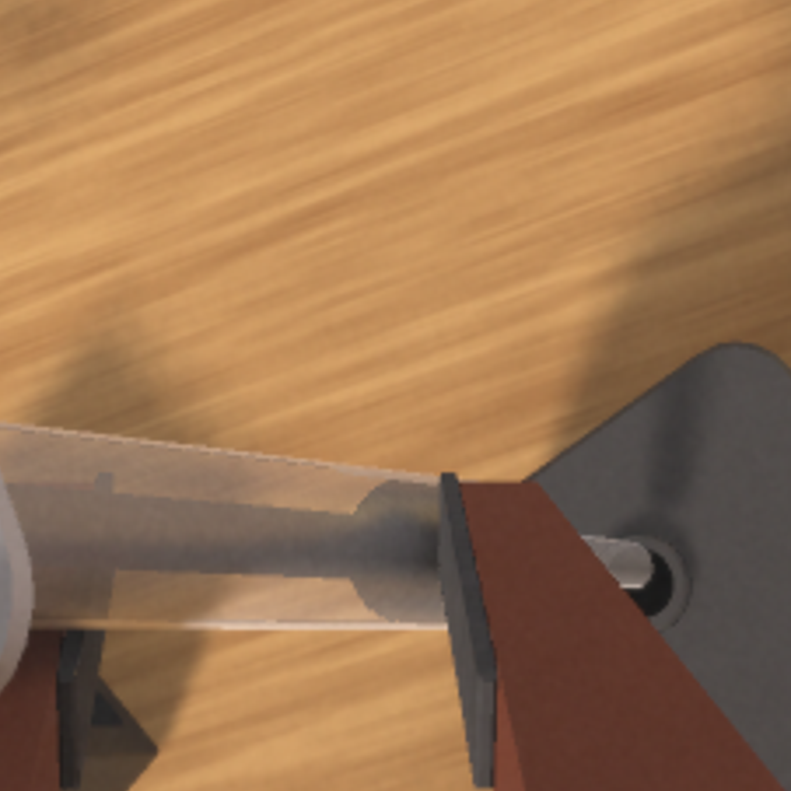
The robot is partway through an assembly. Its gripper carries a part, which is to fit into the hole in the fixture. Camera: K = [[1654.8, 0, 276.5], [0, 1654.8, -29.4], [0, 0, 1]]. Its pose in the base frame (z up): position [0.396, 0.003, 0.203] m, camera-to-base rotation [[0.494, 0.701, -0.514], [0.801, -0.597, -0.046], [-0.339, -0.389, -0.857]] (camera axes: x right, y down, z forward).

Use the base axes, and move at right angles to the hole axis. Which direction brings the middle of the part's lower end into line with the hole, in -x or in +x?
+x

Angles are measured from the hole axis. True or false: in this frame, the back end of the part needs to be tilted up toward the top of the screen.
True

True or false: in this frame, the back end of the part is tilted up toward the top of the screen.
False

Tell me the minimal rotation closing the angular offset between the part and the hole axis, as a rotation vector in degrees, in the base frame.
[-18, 9, 0]

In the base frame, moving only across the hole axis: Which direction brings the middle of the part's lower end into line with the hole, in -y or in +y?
-y

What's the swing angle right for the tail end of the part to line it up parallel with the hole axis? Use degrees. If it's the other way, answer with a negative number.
20

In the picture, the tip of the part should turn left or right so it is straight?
left

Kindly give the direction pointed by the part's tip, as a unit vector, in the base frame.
[0.16, 0.31, -0.94]

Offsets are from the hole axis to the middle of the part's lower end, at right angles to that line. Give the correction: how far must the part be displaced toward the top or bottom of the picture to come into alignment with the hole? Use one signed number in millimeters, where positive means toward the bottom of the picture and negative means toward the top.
+1.3 mm

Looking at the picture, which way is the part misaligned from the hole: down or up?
Up
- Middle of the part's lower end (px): (632, 565)
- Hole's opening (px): (639, 582)
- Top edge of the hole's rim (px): (636, 546)
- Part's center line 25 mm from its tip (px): (489, 555)
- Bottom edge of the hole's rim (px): (642, 617)
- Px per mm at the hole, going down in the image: 10.9
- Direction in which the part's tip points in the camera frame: [0.65, 0.29, 0.71]
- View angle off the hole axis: 9 degrees

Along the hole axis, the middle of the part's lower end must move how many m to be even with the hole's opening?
Hard to tell when looking along the axis: roughly 0.0000 to 0.0150 m. A look from the side would help.
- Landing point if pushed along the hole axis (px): (638, 567)
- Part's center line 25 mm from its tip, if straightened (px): (586, 540)
